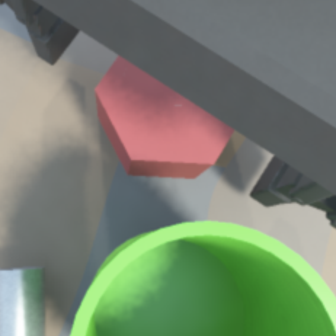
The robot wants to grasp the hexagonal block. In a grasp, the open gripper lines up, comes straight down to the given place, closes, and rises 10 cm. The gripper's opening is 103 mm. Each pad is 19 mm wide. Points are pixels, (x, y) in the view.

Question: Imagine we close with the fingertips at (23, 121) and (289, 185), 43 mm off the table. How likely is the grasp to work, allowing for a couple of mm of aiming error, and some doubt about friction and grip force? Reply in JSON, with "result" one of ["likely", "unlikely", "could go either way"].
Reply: {"result": "could go either way"}
